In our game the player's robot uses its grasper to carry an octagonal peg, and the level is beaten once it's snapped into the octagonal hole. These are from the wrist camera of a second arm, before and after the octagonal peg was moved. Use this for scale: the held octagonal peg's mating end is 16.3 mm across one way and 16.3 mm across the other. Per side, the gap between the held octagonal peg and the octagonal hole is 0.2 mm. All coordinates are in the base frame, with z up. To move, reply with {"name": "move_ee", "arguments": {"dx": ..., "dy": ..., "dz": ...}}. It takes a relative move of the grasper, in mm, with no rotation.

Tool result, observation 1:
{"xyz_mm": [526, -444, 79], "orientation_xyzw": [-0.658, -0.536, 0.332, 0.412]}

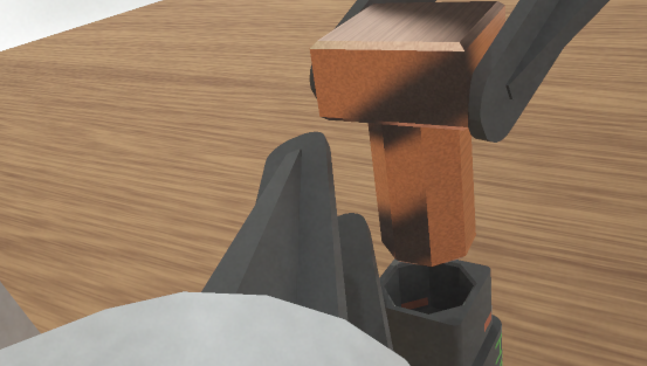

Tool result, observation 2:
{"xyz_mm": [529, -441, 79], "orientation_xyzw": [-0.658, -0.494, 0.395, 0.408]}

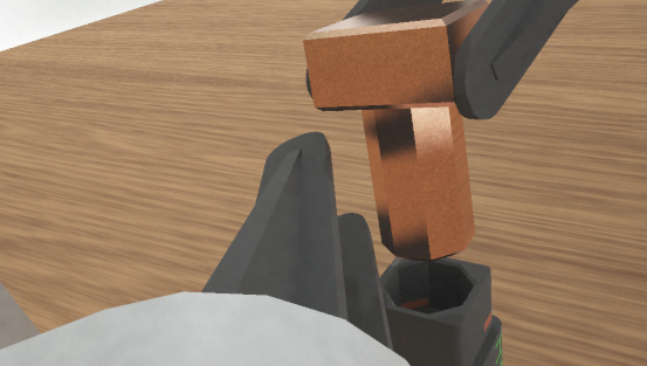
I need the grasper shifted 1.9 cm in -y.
{"name": "move_ee", "arguments": {"dx": 0, "dy": -19, "dz": 0}}
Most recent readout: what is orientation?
[-0.658, -0.494, 0.395, 0.408]
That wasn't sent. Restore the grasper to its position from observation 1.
{"name": "move_ee", "arguments": {"dx": -3, "dy": -3, "dz": 0}}
